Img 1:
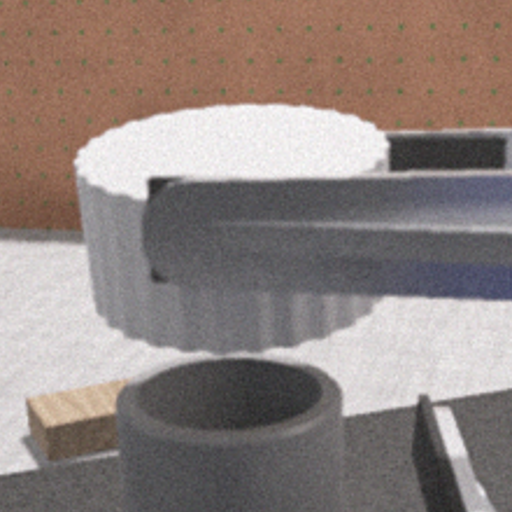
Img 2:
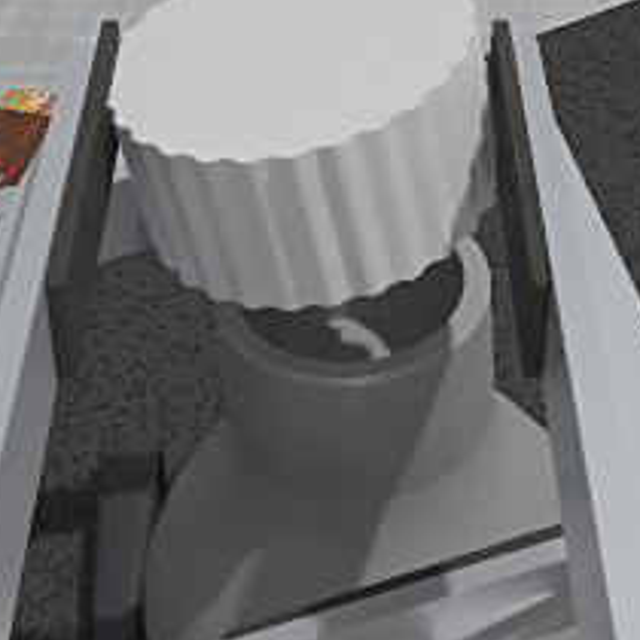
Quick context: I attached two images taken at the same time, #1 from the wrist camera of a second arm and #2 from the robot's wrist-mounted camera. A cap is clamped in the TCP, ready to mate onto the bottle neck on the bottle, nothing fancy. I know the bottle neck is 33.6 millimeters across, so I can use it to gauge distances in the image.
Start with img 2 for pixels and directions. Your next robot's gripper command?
Swing the cap's upper end 7.3° right, pivoting on its bottom. Move the cap 1.9 mm right and 2.3 mm away from the camera. Then guide it straight on.
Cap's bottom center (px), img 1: (239,285)
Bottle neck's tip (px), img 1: (228,391)
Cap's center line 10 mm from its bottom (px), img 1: (235,217)
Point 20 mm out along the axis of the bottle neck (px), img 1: (223,259)
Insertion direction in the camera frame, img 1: [0.04, 0.93, 0.38]
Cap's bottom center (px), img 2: (325,184)
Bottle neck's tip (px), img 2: (350,280)
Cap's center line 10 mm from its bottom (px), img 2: (306,114)
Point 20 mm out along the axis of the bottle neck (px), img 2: (338,147)
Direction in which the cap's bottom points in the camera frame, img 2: [0.19, 0.83, 0.52]
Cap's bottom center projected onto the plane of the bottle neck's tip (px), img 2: (336,294)
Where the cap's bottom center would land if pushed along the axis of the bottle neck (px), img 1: (243,396)
